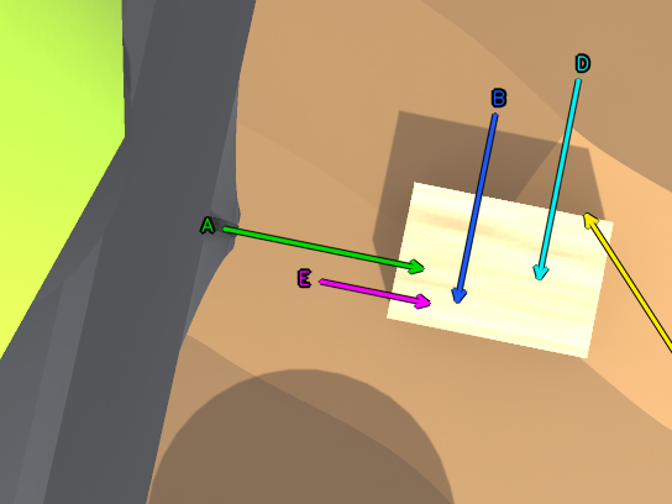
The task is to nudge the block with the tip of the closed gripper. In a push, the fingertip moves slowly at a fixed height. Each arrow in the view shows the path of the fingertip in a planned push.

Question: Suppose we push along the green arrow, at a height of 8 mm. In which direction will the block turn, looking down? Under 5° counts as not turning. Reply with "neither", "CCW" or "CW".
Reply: neither
